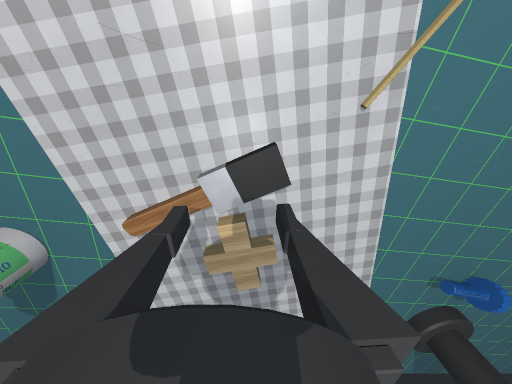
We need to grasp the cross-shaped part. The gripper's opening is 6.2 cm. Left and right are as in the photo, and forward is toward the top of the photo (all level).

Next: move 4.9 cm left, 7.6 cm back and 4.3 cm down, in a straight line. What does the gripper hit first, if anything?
The cross-shaped part

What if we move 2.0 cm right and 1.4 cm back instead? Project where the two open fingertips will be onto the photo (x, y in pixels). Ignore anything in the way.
[219, 230] and [301, 228]

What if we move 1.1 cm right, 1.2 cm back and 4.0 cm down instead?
[215, 202] and [280, 201]

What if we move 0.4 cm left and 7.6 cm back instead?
[198, 287] and [267, 284]

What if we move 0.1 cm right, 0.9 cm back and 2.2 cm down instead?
[200, 209] and [272, 208]
